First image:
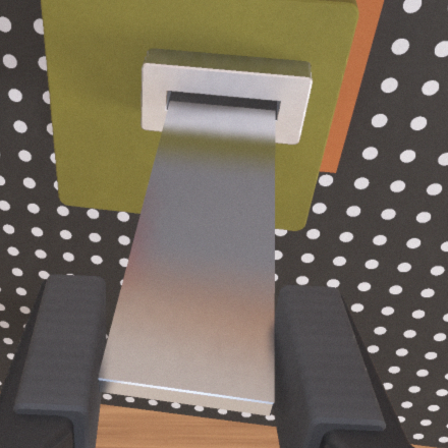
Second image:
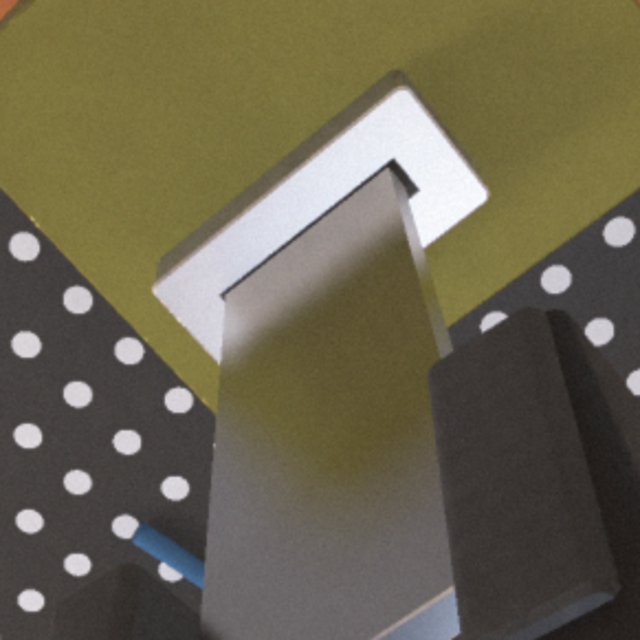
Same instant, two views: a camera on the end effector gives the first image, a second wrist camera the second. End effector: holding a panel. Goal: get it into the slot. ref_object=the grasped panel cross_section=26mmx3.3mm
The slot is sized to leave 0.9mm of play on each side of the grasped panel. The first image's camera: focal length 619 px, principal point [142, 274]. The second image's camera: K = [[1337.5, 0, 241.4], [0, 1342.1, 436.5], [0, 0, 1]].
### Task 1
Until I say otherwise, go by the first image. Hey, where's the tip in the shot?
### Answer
[221, 111]
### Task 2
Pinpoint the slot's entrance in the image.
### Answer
[222, 105]
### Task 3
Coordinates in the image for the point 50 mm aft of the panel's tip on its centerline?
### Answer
[204, 238]
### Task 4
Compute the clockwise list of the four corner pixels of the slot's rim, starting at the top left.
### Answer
[167, 91], [280, 101], [276, 120], [166, 110]
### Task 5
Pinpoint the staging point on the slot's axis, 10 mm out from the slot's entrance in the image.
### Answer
[219, 126]
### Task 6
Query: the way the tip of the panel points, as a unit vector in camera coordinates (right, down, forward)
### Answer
[0.16, -0.68, 0.72]
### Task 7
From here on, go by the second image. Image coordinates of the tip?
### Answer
[313, 241]
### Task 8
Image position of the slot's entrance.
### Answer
[317, 244]
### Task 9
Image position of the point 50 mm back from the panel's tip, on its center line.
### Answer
[329, 426]
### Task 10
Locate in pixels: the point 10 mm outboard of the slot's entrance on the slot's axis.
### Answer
[320, 272]
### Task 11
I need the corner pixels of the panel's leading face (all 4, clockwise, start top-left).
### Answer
[225, 294], [388, 166], [404, 186], [242, 313]
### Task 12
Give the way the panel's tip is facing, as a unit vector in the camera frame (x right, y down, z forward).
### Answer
[0.02, -0.47, 0.88]
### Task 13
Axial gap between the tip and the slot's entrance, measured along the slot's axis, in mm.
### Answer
1.1 mm
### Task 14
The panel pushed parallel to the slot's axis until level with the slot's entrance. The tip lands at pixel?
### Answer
[313, 238]
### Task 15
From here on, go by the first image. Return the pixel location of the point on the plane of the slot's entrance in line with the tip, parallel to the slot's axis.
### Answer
[221, 109]
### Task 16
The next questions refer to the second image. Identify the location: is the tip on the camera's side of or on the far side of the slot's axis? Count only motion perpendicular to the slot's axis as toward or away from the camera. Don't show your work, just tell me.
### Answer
Camera's side
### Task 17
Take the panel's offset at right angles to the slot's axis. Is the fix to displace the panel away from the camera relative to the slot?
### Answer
Yes
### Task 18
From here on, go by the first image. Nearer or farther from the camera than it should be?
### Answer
farther
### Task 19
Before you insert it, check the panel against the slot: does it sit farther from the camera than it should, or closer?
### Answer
Farther
